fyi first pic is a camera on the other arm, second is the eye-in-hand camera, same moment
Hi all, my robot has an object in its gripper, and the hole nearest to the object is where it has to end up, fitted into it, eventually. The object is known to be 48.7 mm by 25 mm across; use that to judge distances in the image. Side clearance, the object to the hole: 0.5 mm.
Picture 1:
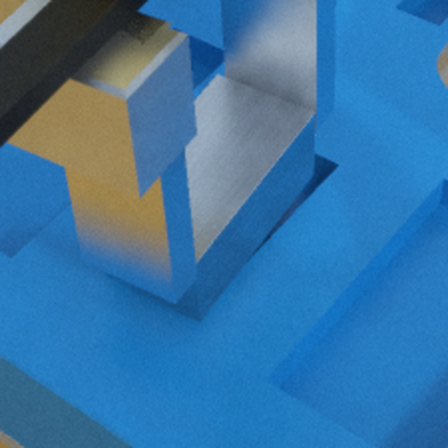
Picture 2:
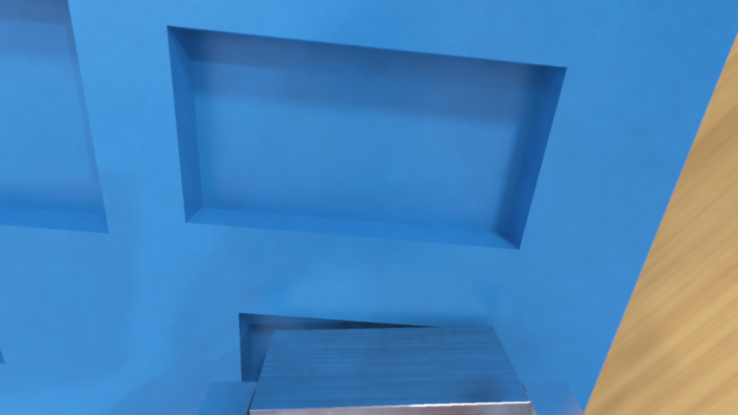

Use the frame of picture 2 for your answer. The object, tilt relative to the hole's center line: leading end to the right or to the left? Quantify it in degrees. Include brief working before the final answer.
Leading end at [383, 371]
10 mm back along its center line: [386, 407]
If it were straight, that would be at [385, 407]
The difference has a component of 1.5 px to the right
At about 4.75 px/mm, that's 1.5 / 4.75 = 0.3 mm
Its tail end leans asin(0.3 / 10) = 2° that way, so its leading end points to the left
Answer: left, 2 degrees

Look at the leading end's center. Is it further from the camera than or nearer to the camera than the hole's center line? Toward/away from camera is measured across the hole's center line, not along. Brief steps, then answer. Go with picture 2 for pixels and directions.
Picture 2: leading end at [383, 371], hole at [344, 364]
Picture 1: leading end at [210, 224], hole at [230, 204]
Let g be the gap along the axis, d the offset away from picture 2's camera, and s the offset to the right in picture 2
s ≈ 9.3 mm
In picture 2 it looks 0.8 mm out along the axis: 0.69 g + 0.72 d - 0.05 s = 0.8
In picture 1 it looks -4.4 mm across the axis (right is positive): -0.84 d - 0.55 s = -4.4
Solving: g = 2.7 mm, d = -0.9 mm
Answer: nearer

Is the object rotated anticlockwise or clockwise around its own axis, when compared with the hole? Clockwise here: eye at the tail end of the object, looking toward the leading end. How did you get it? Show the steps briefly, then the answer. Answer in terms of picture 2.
Across its leading end, its midline runs from [278, 374] to [486, 368]
Matched to the hole, that would run from [278, 367] to [484, 375]
So it's rolled about 5° anticlockwise
Answer: anticlockwise

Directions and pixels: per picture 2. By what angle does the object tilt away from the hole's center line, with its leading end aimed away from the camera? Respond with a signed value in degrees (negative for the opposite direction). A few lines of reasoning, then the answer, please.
Leading end at [383, 371]
10 mm back along its center line: [386, 407]
If it were straight, that would be at [385, 407]
The difference has a component of 0.1 px further from the camera
At about 3.52 px/mm, that's 0.1 / 3.52 = 0.0 mm
Its tail end leans asin(0.0 / 10) = 0° that way
Answer: 0

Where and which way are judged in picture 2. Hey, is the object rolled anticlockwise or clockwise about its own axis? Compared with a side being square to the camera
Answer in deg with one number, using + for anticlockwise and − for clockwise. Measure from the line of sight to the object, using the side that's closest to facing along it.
-5
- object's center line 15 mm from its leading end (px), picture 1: [208, 179]
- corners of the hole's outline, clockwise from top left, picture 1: [118, 245], [247, 120], [339, 164], [210, 300]
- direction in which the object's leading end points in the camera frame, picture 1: [0.14, 0.65, 0.75]
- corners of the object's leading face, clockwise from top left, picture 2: [274, 330], [492, 325], [480, 407], [283, 413]
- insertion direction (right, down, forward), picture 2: [-0.01, -0.37, 0.93]
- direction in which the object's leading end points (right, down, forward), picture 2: [-0.04, -0.37, 0.93]
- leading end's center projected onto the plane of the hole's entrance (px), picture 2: [383, 362]
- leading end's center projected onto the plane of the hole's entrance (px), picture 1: [211, 231]

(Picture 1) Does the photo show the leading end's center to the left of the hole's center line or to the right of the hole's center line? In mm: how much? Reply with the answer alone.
left, 4.5 mm

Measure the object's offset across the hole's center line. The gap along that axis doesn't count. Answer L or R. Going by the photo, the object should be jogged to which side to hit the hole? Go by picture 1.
R
